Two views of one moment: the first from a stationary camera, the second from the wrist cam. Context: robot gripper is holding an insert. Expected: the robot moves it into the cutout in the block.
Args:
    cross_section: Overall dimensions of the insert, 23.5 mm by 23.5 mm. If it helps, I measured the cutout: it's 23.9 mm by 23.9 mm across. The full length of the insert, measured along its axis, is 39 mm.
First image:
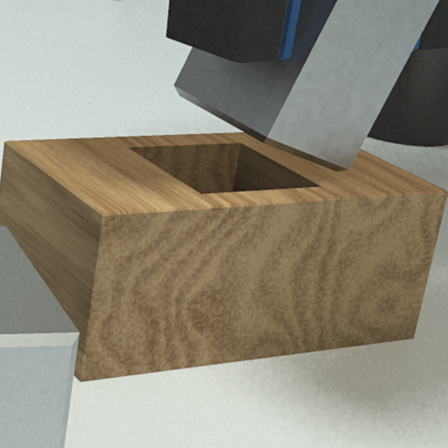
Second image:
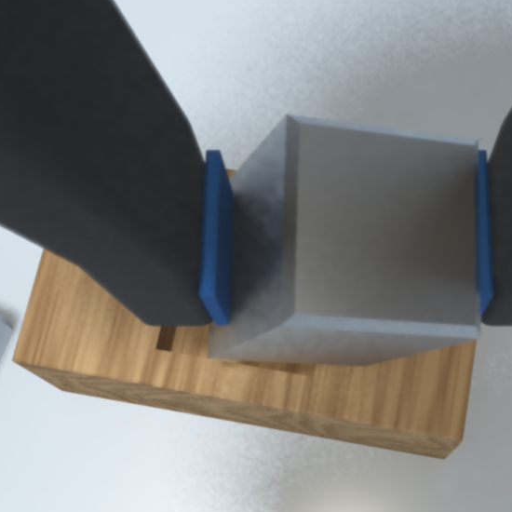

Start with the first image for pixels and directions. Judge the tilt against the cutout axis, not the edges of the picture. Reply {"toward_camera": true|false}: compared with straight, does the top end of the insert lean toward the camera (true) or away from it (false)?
{"toward_camera": false}
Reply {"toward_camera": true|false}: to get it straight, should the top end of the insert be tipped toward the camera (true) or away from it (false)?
{"toward_camera": true}
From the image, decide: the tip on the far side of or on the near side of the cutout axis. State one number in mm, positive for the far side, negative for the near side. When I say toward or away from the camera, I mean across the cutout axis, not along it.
3.8
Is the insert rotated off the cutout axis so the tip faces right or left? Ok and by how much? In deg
Left, 17 deg
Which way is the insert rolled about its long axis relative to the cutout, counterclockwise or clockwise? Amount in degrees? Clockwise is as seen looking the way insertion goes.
Counterclockwise, 10 deg
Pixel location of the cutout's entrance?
(222, 166)
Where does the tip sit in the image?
(257, 133)
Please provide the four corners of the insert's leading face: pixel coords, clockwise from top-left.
(179, 95), (253, 125), (336, 171), (262, 142)
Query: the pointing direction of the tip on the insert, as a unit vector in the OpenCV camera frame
[-0.42, 0.88, 0.21]
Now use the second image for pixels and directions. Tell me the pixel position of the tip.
(288, 283)
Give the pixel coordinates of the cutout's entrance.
(250, 286)
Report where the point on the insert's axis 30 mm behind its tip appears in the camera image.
(359, 242)
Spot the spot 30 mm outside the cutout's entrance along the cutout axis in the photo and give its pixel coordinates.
(227, 222)
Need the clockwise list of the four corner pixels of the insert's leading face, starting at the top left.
(220, 206), (356, 220), (354, 358), (214, 351)
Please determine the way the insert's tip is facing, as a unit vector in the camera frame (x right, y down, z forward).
[-0.34, 0.20, 0.92]
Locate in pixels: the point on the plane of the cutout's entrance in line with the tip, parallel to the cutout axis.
(290, 293)
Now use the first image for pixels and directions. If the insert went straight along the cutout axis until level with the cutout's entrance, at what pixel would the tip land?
(252, 165)
